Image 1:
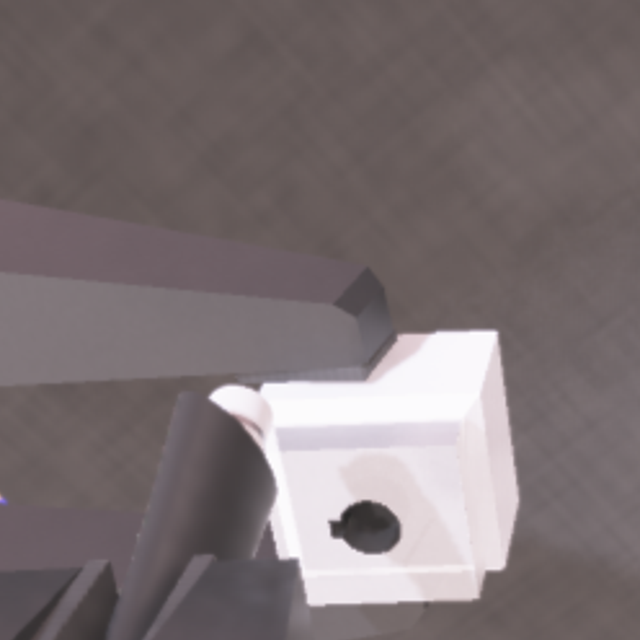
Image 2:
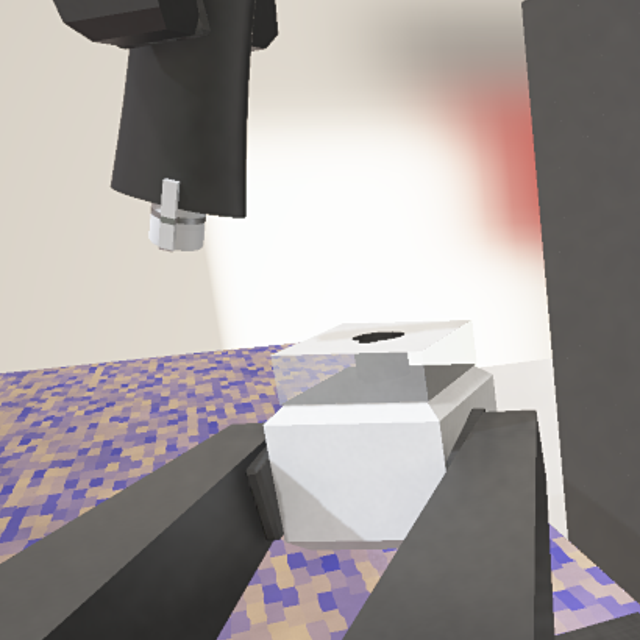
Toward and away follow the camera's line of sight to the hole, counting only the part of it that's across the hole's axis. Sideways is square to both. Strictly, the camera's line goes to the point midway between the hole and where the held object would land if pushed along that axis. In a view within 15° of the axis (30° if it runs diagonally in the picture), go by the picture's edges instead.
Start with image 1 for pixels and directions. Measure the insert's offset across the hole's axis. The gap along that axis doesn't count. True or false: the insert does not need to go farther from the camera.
False
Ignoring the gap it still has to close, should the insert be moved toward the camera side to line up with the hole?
No
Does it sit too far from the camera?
No.
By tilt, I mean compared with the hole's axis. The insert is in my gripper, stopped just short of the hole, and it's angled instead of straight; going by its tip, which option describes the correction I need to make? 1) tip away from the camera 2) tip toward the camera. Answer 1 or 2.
1
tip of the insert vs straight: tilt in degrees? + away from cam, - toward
-18°
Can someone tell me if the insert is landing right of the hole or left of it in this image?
It's landing left of it.
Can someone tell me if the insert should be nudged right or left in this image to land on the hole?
It should be nudged right.
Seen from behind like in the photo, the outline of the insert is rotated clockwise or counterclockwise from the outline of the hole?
counterclockwise
